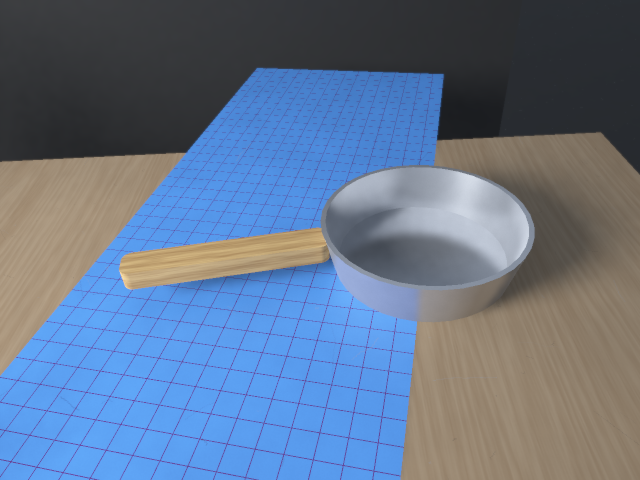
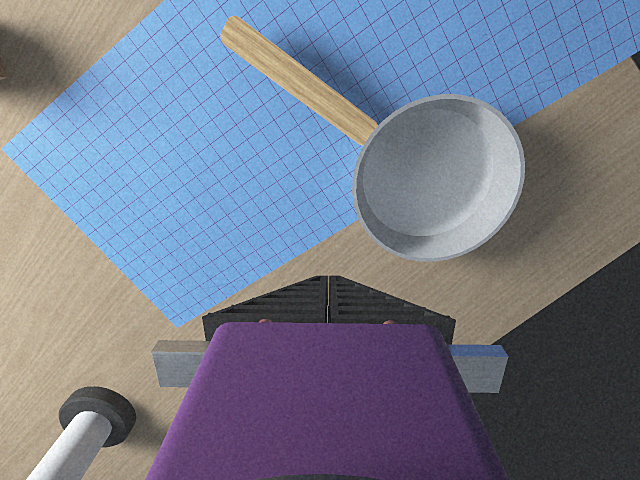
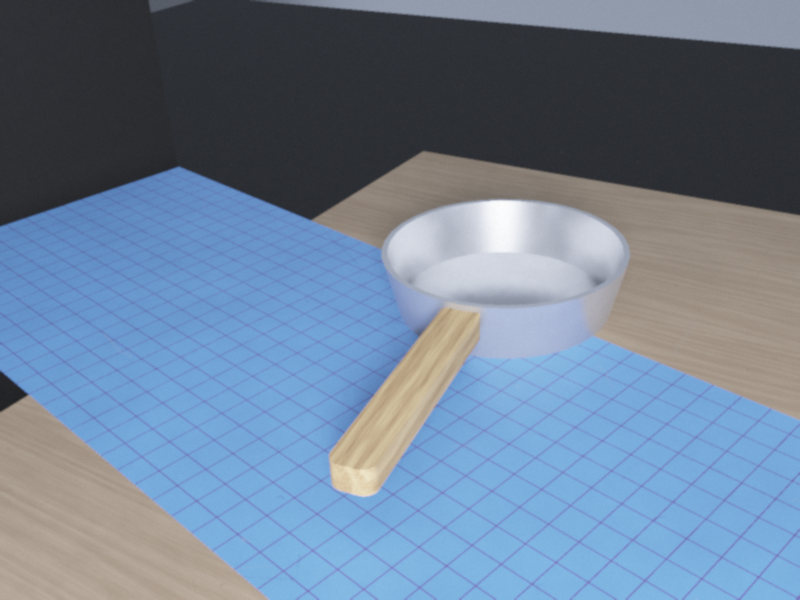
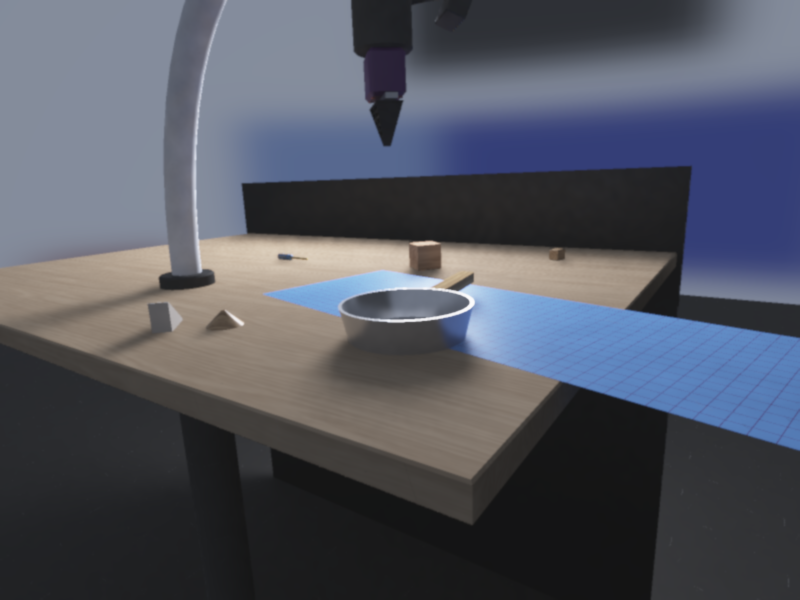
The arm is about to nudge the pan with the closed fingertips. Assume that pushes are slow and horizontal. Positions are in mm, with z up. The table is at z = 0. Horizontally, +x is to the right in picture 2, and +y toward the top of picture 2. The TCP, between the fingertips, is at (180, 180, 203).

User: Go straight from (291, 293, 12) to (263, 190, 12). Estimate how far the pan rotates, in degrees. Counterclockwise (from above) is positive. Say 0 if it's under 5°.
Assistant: 0
